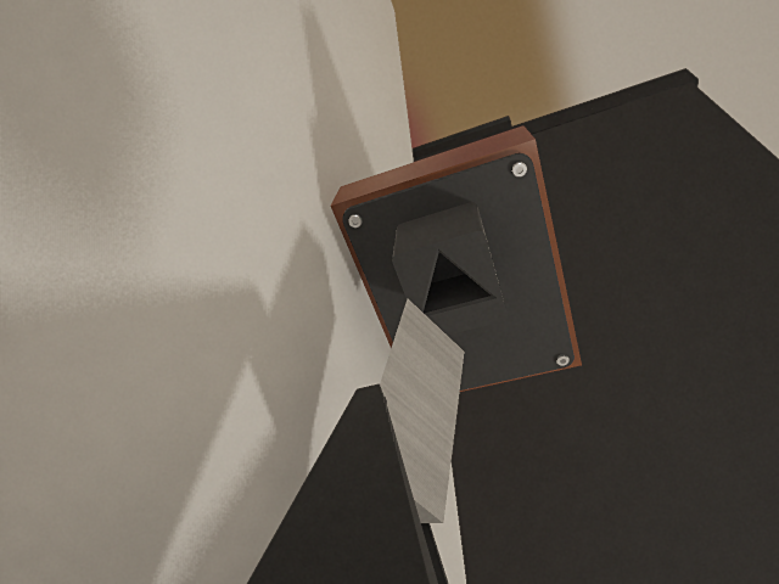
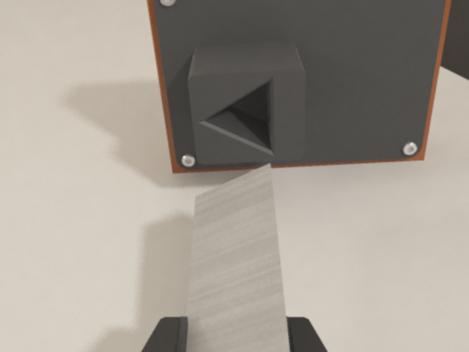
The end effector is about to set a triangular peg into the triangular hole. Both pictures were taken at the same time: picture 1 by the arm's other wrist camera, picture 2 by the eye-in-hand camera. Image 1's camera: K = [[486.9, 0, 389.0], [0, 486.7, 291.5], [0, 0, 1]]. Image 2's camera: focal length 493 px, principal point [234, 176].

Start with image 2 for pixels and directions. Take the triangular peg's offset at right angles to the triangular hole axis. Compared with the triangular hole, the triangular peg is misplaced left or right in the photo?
Left

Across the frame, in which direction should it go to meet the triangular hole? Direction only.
right

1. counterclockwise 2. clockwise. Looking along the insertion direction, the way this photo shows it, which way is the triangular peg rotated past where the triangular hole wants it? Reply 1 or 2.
2

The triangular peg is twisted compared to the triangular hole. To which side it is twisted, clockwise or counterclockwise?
Clockwise

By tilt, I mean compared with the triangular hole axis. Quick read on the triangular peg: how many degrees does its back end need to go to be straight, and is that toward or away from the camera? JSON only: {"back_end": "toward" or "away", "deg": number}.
{"back_end": "toward", "deg": 8}

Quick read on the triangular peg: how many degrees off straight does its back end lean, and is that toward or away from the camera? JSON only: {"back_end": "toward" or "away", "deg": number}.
{"back_end": "away", "deg": 8}

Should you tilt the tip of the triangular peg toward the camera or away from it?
away

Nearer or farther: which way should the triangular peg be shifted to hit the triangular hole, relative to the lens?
Nearer

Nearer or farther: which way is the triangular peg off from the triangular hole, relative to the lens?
Farther
